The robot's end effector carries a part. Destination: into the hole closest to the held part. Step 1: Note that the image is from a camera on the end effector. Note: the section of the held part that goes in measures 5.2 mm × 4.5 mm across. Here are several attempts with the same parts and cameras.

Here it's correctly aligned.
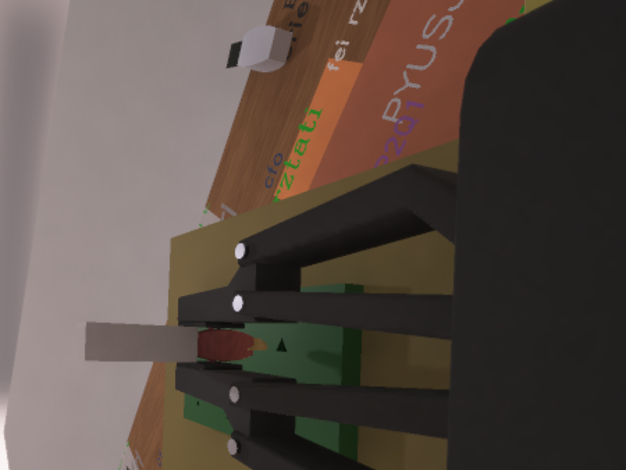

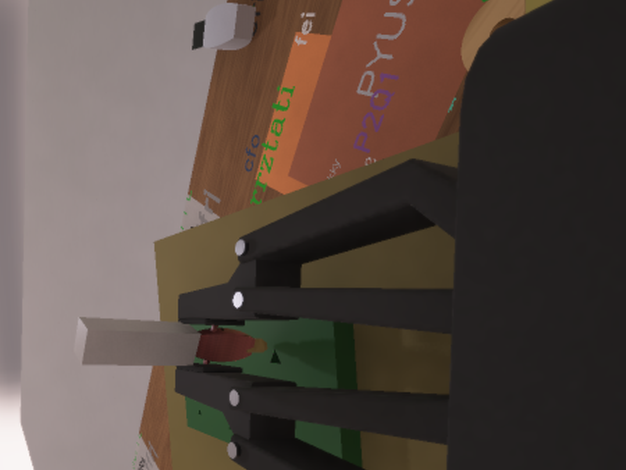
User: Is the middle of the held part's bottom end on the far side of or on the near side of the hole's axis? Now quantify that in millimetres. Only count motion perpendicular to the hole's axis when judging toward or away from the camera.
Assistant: Far side, 1.9 mm
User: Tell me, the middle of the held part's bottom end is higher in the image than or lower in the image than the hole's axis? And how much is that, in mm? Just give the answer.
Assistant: Higher, 5.1 mm
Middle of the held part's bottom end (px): [266, 346]
